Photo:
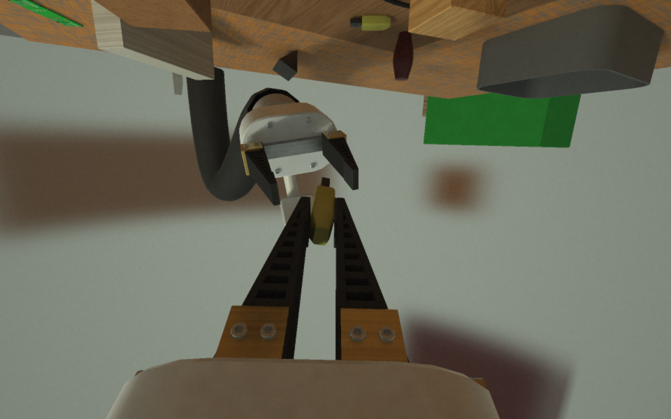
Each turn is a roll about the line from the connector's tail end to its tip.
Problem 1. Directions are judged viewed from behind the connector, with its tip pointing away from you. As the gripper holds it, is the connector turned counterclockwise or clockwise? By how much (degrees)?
10 deg clockwise

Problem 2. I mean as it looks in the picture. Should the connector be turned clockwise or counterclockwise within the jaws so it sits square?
counterclockwise

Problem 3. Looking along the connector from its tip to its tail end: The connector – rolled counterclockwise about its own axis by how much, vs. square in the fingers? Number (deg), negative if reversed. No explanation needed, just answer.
10
